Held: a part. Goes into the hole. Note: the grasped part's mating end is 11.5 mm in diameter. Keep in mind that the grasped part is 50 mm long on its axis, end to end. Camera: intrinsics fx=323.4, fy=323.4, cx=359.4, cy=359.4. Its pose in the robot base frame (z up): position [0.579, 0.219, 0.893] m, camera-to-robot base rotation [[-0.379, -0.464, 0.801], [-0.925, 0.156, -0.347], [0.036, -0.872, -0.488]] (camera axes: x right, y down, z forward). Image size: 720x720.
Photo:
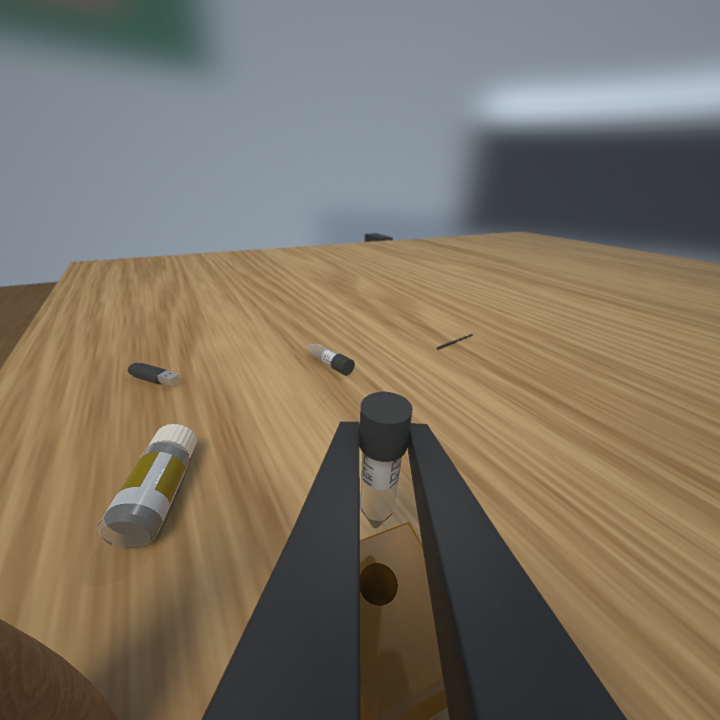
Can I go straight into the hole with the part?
No. Move the part 2.9 mm right and 13.5 mm towards the camera. Then slide it straight in.
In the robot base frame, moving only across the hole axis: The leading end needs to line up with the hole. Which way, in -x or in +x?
-x
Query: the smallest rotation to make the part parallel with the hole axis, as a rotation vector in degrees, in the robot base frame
[0, 0, 0]
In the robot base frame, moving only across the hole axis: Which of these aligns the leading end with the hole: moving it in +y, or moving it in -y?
+y
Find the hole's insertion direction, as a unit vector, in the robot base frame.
[0.00, 0.00, -1.00]
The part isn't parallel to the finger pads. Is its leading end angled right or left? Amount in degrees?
0°
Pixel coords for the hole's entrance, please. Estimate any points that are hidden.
[378, 583]
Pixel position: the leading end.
[375, 524]
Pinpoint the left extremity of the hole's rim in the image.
[358, 579]
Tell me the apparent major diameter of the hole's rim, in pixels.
43
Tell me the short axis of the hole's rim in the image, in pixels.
39
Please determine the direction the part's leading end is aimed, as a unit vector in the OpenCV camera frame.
[-0.04, 0.87, 0.49]
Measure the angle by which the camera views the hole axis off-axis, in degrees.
27
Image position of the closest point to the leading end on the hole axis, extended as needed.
[380, 566]
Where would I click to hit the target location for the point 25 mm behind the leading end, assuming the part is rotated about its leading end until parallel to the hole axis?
[380, 473]
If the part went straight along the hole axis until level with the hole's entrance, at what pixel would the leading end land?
[373, 540]
